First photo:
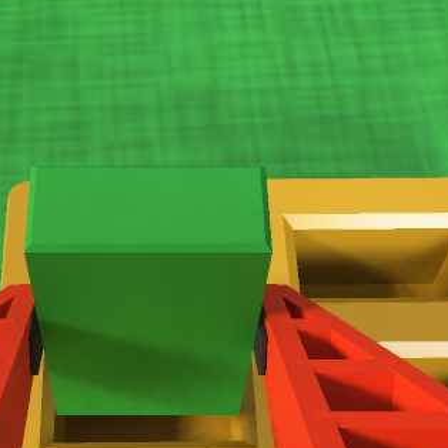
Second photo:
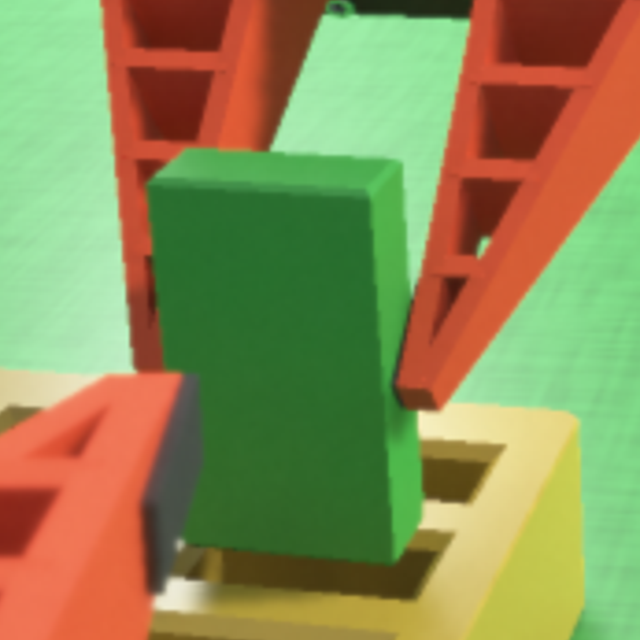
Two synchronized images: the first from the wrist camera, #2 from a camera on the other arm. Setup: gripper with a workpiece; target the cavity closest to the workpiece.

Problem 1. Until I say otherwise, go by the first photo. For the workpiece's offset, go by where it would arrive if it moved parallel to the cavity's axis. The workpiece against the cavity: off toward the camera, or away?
away
